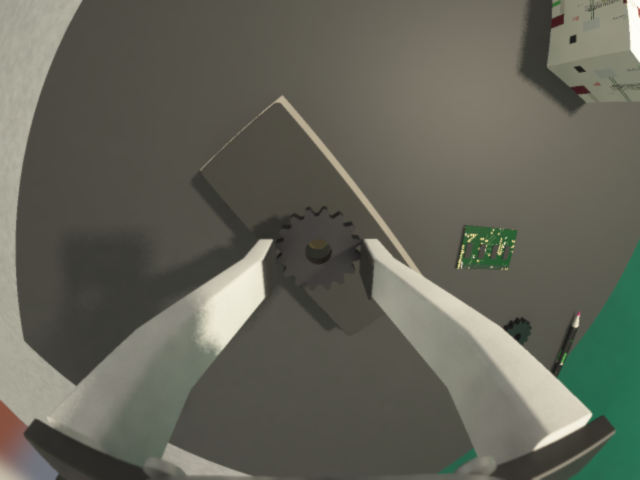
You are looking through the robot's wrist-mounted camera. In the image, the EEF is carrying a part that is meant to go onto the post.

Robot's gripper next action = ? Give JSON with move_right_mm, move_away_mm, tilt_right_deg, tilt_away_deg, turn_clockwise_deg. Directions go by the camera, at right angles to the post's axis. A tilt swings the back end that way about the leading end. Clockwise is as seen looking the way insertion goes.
{"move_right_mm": 0.0, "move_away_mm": 0.1, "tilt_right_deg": 0, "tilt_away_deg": 0, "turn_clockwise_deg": 0}
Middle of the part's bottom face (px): (318, 246)
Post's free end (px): (317, 239)
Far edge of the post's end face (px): (318, 247)
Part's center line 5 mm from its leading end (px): (318, 249)
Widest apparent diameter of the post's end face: 16 px
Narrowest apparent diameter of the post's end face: 16 px
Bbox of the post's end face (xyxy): [309, 231, 326, 247]
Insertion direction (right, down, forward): [-0.02, -0.31, 0.95]
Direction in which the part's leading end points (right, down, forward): [-0.02, -0.32, 0.95]
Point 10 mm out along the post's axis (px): (318, 245)
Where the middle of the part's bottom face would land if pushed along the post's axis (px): (317, 239)
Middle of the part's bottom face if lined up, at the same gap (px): (318, 246)
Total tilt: 1 deg
